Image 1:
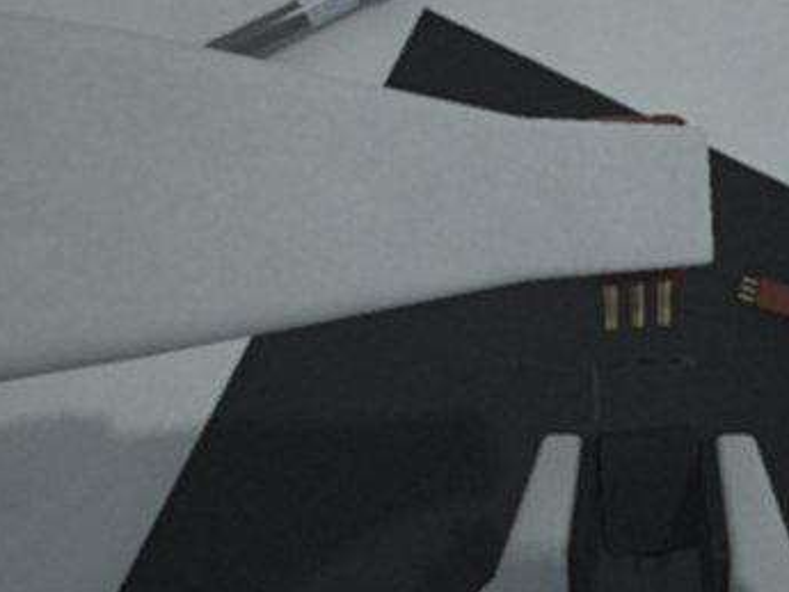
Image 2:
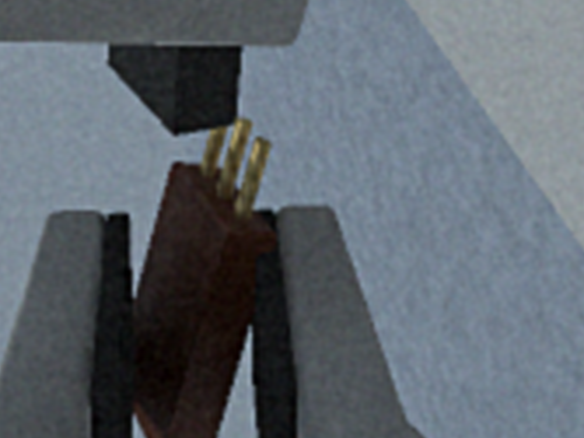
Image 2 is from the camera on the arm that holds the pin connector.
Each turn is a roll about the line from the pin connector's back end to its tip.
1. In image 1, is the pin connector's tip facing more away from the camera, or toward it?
away

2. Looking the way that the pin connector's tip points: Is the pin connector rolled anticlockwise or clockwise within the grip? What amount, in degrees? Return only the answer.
22 degrees clockwise
